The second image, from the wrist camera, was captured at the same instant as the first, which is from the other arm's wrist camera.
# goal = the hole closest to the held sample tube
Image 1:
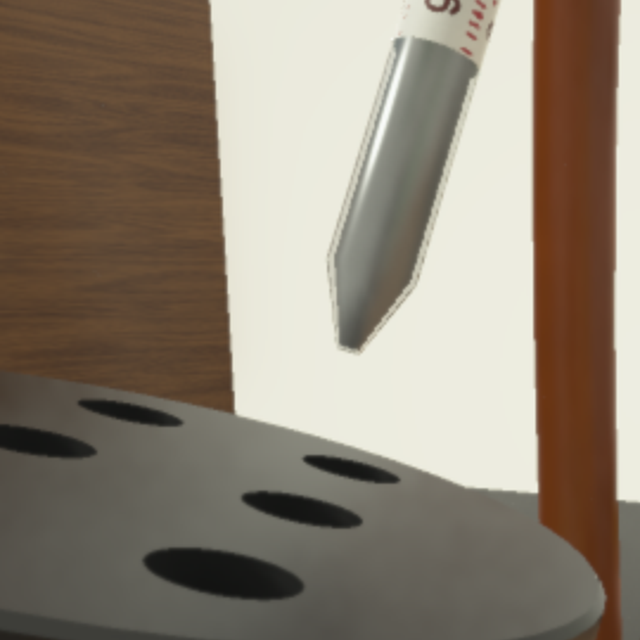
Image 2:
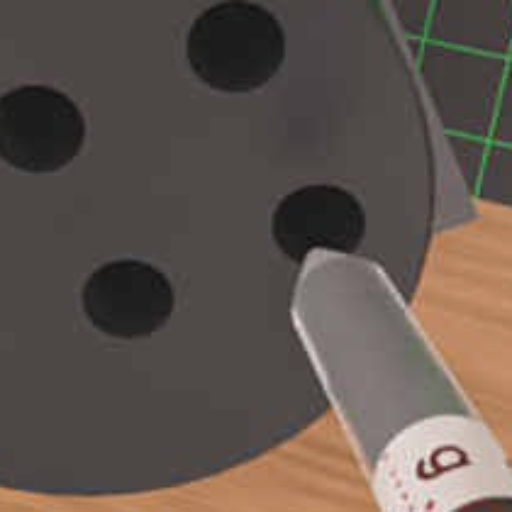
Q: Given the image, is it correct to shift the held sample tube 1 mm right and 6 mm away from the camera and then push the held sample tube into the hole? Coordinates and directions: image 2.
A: No. Swing the held sample tube's back end 9.8° left, pivoting on its tip. Then make that move, and slide it straight in.
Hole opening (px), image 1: [351, 469]
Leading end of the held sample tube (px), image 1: [348, 351]
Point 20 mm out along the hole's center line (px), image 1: [378, 368]
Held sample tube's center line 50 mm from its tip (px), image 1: [422, 105]
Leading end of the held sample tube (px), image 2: [317, 259]
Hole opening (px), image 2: [318, 225]
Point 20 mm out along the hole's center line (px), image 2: [330, 281]
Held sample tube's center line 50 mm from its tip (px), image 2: [412, 428]
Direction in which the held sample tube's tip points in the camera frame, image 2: [-0.16, -0.27, 0.95]
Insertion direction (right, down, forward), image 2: [0.00, -0.34, 0.94]
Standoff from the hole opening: 22 mm
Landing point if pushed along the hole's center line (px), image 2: [306, 200]
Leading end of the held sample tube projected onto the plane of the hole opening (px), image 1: [319, 460]
